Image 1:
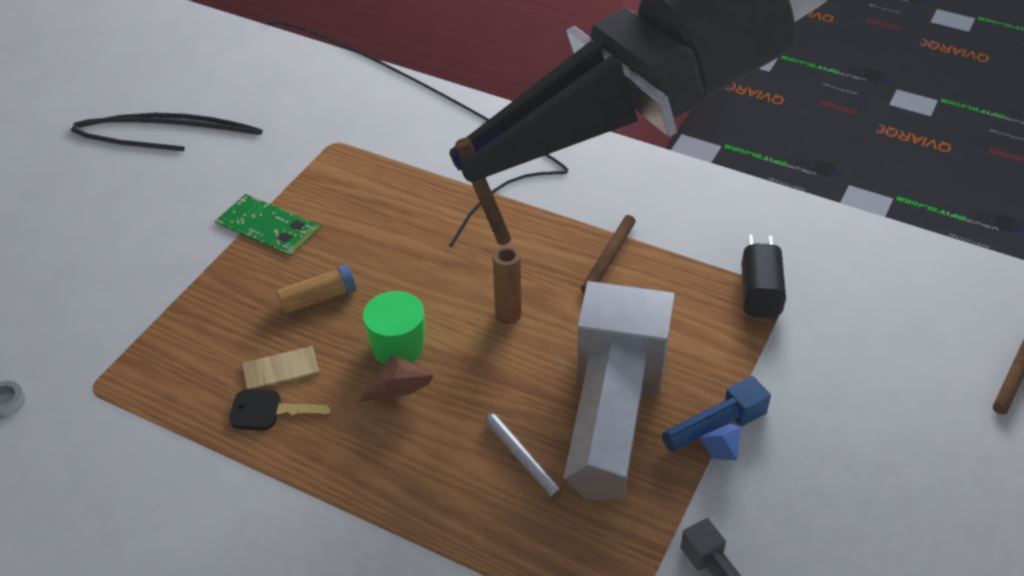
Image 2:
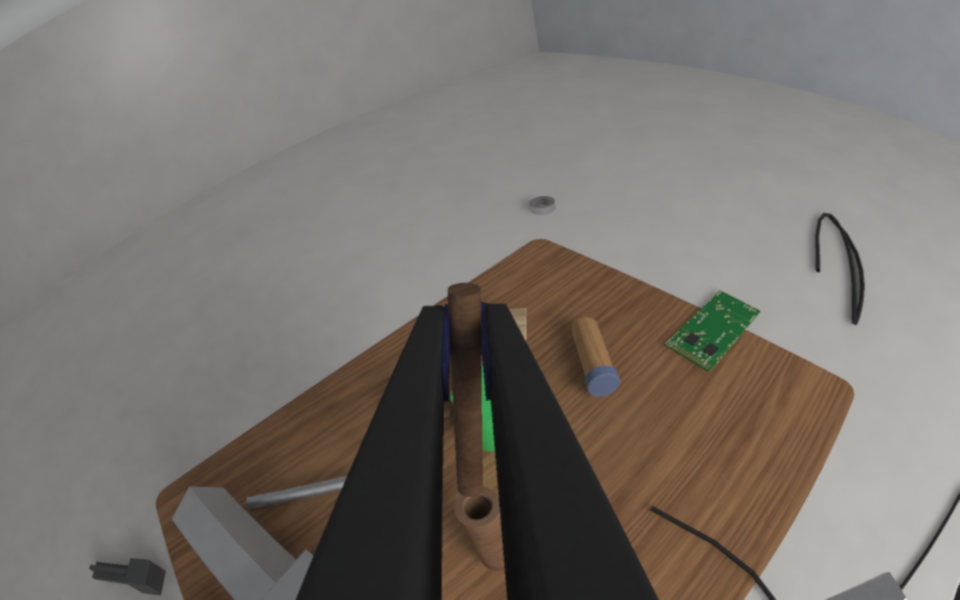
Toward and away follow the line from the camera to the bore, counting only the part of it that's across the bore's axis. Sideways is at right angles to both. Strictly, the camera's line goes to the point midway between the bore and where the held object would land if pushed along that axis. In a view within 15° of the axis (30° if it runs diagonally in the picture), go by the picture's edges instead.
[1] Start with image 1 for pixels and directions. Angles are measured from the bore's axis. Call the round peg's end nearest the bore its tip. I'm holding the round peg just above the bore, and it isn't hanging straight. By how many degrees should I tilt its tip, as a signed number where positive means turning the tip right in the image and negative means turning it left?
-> -17°
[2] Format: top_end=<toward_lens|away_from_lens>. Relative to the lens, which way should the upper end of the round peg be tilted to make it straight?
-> top_end=toward_lens
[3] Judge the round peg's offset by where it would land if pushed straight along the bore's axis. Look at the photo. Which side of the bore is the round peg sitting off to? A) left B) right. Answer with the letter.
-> A
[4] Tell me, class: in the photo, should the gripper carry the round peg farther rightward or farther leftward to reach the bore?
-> It should carry it farther rightward.
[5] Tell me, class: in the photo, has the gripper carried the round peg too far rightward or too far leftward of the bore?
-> It has carried it too far leftward.
